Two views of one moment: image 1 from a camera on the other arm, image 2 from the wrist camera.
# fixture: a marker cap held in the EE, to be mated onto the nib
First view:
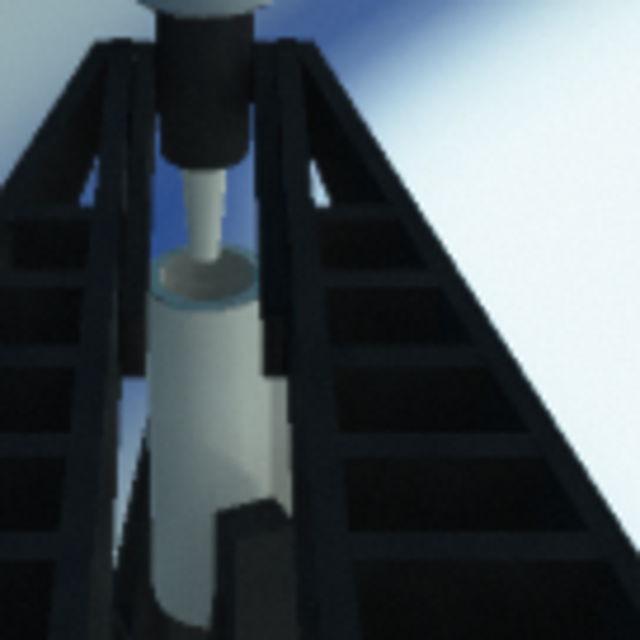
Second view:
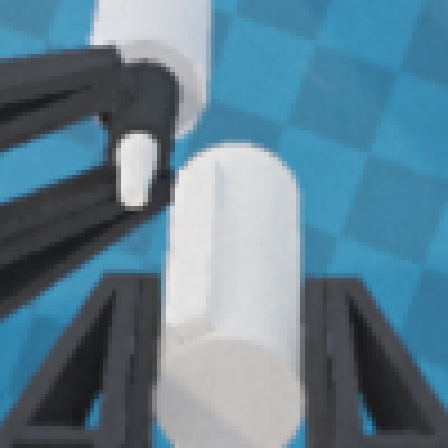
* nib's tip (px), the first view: (204, 254)
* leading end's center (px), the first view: (208, 274)
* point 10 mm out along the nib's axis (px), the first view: (204, 352)
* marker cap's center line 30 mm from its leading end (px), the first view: (213, 537)
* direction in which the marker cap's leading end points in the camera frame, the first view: [-0.02, -0.93, -0.37]
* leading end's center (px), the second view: (236, 199)
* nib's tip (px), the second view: (133, 195)
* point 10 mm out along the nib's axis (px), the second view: (128, 243)
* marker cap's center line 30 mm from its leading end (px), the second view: (230, 364)
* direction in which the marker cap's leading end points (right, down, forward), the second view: [0.05, -0.43, 0.90]
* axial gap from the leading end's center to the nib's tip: 9.4 mm
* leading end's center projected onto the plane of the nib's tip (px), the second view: (236, 156)
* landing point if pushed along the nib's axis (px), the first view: (208, 185)
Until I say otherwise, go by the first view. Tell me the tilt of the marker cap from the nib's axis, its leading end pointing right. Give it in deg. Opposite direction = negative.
-1
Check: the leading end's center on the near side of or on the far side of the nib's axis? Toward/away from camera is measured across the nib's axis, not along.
far side
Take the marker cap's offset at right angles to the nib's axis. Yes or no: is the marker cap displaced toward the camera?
No
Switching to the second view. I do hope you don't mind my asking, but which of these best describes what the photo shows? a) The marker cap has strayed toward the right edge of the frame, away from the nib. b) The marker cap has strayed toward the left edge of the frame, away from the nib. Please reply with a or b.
a
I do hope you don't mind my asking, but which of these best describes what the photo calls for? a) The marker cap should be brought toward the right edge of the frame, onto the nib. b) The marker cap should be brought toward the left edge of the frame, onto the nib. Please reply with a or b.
b
